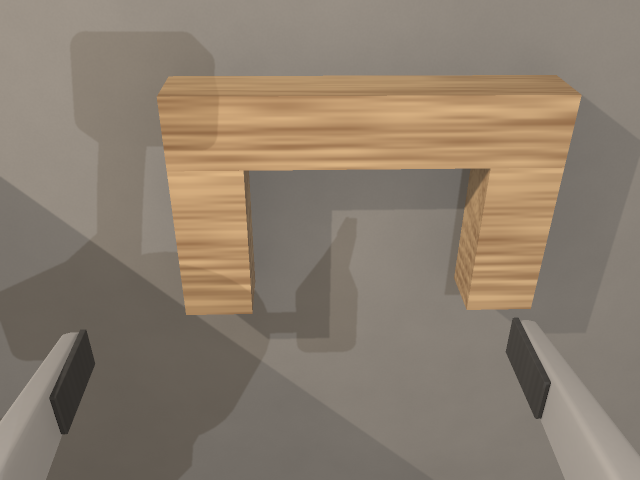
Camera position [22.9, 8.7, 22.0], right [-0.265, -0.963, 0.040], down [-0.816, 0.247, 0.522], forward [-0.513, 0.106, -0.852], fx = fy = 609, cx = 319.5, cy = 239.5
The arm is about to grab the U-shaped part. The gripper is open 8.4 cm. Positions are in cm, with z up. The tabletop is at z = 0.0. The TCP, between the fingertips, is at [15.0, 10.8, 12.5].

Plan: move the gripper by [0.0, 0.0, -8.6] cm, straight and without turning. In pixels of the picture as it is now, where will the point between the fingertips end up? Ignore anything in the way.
[298, 163]

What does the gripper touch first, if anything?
Nothing
